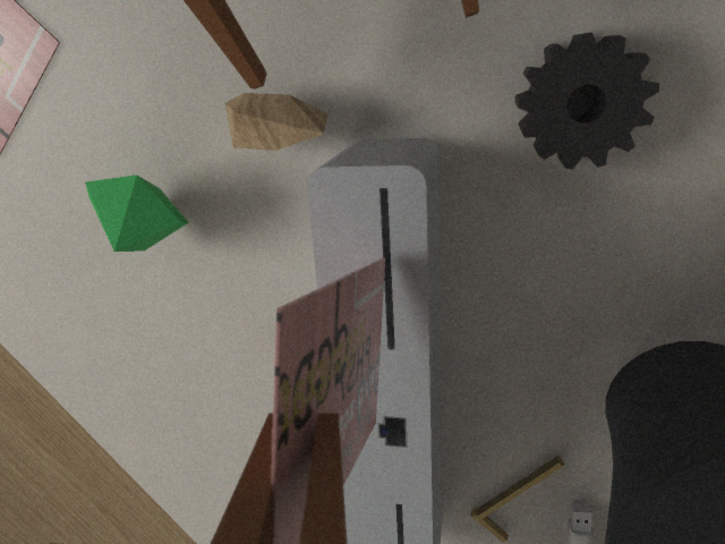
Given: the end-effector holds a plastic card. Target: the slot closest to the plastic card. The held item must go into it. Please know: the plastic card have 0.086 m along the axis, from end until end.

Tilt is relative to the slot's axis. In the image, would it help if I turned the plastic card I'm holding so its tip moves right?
No
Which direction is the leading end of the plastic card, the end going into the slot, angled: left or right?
right
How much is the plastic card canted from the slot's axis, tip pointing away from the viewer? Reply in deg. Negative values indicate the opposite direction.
14
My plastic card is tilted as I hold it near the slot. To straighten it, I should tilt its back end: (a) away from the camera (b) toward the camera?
a
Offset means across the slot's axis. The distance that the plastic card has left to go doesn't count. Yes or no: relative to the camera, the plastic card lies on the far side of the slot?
Yes
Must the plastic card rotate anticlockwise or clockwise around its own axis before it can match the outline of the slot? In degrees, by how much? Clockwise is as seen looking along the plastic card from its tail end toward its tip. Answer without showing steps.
Anticlockwise, 3°
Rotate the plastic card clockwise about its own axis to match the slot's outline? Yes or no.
No
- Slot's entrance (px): (387, 273)
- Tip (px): (379, 341)
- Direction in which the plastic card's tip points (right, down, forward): [0.23, -0.11, 0.97]
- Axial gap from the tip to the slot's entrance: 9.2 mm
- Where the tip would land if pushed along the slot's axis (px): (384, 328)
